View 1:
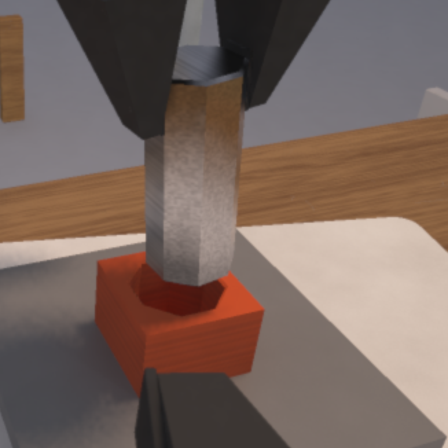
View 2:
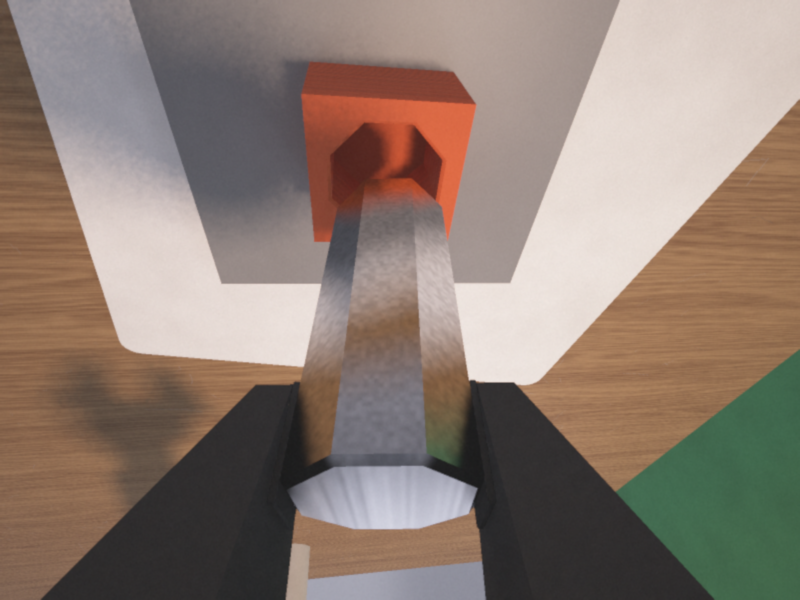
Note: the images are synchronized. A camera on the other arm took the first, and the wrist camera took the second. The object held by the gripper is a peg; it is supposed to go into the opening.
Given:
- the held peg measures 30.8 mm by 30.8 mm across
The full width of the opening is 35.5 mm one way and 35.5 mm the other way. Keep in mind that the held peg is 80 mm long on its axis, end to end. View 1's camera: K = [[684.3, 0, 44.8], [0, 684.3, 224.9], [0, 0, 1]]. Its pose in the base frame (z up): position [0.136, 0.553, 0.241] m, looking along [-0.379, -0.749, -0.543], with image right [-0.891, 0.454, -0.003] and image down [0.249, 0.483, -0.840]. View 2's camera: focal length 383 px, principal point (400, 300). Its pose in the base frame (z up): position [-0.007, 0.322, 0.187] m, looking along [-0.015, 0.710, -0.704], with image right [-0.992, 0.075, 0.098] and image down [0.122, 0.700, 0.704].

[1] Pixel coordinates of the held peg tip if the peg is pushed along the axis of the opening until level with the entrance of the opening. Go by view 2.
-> (386, 197)
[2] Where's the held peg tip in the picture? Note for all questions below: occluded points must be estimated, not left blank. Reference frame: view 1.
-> (189, 260)
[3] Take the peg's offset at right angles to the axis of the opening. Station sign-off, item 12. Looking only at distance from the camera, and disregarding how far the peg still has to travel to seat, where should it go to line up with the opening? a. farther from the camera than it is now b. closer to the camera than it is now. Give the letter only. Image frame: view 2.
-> b
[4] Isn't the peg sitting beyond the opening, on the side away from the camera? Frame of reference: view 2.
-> Yes
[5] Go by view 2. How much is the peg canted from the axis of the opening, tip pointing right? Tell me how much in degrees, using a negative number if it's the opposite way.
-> 5
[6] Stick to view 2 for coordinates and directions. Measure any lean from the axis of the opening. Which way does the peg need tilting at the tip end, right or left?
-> Left
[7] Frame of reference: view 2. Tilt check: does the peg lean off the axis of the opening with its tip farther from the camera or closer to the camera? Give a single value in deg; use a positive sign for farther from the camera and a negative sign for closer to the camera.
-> 1
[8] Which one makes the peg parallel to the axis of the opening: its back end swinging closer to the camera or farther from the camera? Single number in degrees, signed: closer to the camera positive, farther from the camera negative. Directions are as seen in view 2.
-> -1
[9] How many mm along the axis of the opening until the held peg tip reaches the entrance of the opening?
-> 15 mm
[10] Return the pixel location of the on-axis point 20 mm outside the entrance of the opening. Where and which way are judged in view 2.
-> (391, 214)
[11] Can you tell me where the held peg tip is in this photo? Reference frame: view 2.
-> (390, 223)
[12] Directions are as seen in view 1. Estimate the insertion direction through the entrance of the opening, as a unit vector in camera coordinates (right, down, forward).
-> [0.00, 0.84, 0.54]
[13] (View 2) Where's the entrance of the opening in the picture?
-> (386, 181)
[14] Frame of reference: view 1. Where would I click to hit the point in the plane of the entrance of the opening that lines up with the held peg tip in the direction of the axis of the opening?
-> (185, 292)
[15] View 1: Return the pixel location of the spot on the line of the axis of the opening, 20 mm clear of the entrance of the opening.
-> (182, 242)
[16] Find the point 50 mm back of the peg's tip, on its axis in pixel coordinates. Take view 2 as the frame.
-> (387, 353)
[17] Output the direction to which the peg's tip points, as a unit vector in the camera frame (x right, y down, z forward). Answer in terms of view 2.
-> [0.00, -0.70, 0.71]
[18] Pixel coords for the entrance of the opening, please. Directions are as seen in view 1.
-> (176, 283)
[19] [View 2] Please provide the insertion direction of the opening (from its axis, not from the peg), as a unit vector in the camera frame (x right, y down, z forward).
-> [-0.10, -0.70, 0.70]
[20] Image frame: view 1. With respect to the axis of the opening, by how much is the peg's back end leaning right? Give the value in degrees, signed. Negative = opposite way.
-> -5
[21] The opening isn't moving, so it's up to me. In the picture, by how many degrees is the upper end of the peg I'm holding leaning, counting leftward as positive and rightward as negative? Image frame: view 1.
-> 5°
